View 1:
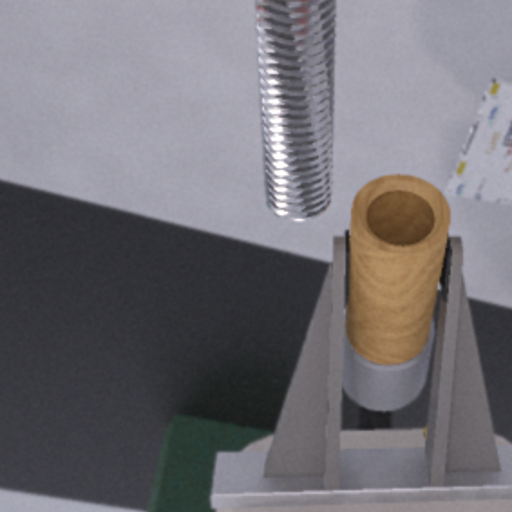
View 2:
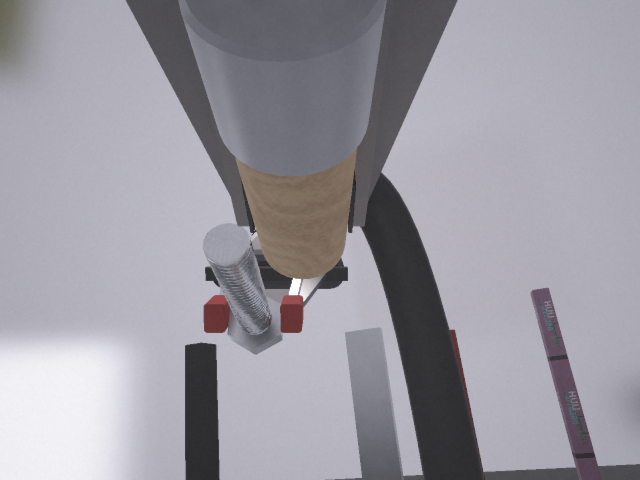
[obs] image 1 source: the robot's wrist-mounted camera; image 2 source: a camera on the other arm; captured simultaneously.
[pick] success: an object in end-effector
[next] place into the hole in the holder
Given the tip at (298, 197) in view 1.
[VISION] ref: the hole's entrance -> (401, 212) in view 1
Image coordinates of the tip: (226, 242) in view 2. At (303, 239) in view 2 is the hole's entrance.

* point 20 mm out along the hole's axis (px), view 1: (407, 159)
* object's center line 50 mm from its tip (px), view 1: (296, 24)
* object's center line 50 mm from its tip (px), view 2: (248, 299)
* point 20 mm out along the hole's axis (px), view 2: (305, 265)
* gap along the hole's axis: 10.9 mm
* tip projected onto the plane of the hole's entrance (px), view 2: (219, 227)
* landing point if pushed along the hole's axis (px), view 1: (299, 226)
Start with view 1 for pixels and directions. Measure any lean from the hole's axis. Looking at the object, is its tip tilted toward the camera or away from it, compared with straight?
toward
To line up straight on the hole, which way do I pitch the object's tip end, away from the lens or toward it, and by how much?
Away from the lens, 4°
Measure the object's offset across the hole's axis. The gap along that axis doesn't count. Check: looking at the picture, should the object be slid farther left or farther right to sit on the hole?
Farther right
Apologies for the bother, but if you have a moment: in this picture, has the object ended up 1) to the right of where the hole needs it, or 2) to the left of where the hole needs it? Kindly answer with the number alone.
2
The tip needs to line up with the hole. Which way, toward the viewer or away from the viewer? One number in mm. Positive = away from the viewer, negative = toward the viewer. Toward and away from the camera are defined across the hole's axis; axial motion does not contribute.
5.6
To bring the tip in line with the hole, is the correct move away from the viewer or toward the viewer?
away
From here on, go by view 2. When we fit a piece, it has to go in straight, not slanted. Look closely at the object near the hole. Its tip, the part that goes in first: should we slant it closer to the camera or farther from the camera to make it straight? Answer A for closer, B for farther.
A
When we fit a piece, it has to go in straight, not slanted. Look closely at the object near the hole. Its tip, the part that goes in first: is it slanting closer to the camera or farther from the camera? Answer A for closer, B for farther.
B
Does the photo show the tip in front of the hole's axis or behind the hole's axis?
behind
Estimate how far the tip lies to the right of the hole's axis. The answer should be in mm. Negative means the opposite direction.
-23.0
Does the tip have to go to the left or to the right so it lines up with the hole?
right
